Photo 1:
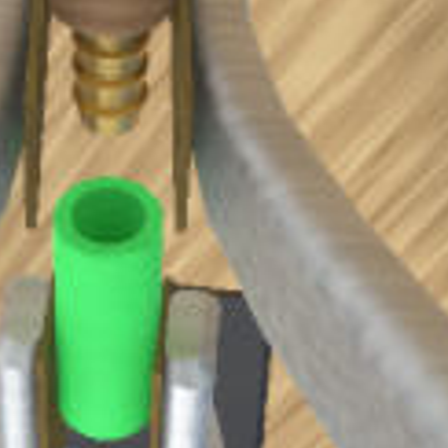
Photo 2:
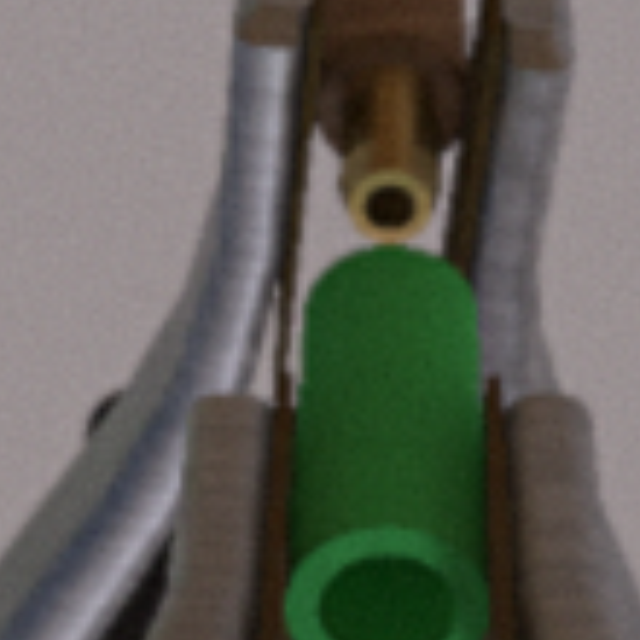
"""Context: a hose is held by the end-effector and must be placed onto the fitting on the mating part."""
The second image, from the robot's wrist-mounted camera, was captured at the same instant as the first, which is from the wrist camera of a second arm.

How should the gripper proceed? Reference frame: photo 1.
It's lined up and straight, so push it straight on.
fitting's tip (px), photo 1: [109, 115]
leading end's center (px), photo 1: [108, 215]
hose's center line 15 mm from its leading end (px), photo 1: [107, 317]
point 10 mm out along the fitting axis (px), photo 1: [109, 192]
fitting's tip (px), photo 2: [390, 207]
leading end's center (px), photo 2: [389, 318]
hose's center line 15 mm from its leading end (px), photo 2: [388, 462]
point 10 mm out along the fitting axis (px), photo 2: [389, 290]
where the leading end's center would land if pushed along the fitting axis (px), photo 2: [390, 207]
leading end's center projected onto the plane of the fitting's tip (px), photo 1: [109, 115]
